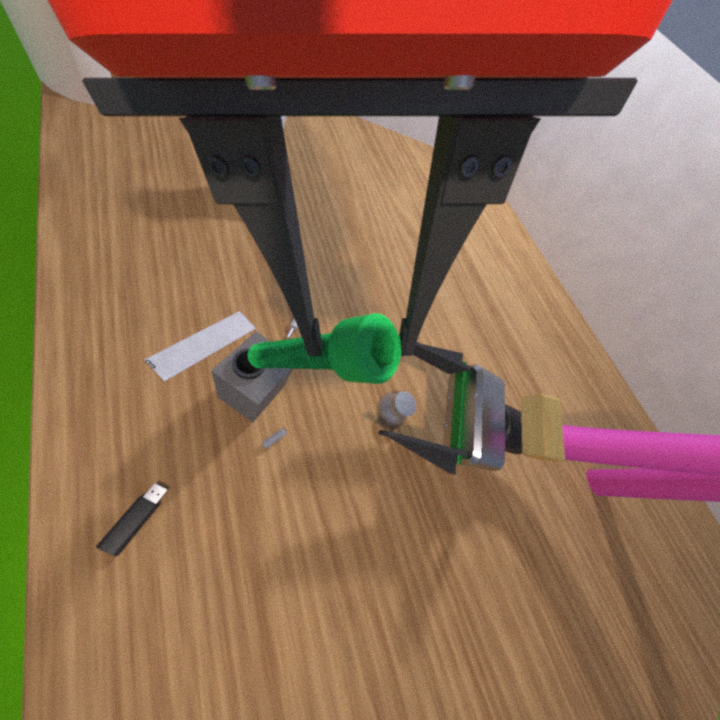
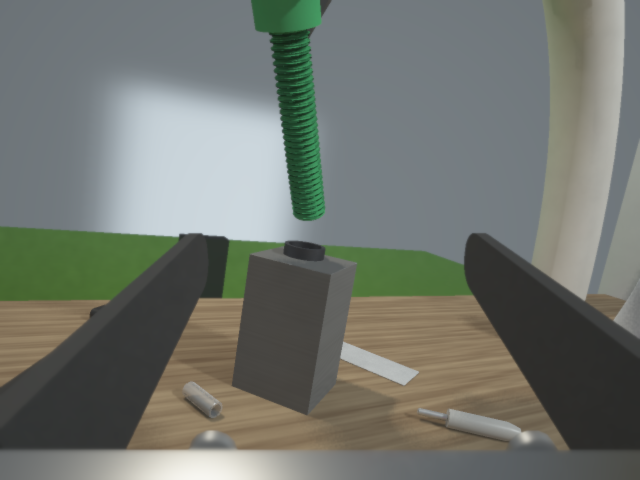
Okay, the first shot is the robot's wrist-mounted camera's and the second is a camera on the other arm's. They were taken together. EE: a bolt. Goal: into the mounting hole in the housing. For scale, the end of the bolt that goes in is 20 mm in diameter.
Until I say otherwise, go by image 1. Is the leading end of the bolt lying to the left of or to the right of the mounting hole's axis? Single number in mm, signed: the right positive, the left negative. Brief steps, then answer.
Bottom at (260, 355), mounting hole at (249, 362)
Gap along the axis ≈ 21.1 mm
Pushed straight in, it lands at (258, 365)
Its miss has a component of 9.4 px to the right
Scale that way ≈ 1.29 px/mm
Offset = 9.4 / 1.29 = 7.3 mm
=> 7.3
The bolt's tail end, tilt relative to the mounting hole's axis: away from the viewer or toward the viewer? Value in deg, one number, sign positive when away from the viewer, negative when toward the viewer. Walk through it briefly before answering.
Bottom at (260, 355)
50 mm back along its center line: (294, 353)
If it were straight, that would be at (266, 322)
The difference has a component of 21.3 px toward the viewer
At about 1.41 px/mm, that's 21.3 / 1.41 = 15.1 mm
Its tail end leans asin(15.1 / 50) = 18° that way, so its bottom points away from the viewer
=> -18
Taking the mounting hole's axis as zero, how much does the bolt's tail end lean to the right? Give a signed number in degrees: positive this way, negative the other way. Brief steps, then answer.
Bottom at (260, 355)
50 mm back along its center line: (294, 353)
If it were straight, that would be at (266, 322)
The difference has a component of 32.2 px to the right
At about 1.68 px/mm, that's 32.2 / 1.68 = 19.2 mm
Its tail end leans asin(19.2 / 50) = 23° that way, so its bottom points to the left
=> 23
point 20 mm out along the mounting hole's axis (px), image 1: (250, 352)
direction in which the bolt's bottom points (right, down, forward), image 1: [-0.72, 0.01, 0.69]
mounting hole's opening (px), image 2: (305, 245)
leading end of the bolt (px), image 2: (309, 212)
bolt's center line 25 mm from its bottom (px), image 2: (305, 175)
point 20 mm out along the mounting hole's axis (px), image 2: (310, 213)
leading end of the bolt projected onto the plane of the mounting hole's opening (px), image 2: (303, 247)
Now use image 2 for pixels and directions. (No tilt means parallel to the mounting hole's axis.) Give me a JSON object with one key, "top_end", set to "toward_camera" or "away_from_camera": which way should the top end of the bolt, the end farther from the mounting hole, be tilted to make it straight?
{"top_end": "away_from_camera"}
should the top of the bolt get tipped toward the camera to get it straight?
no
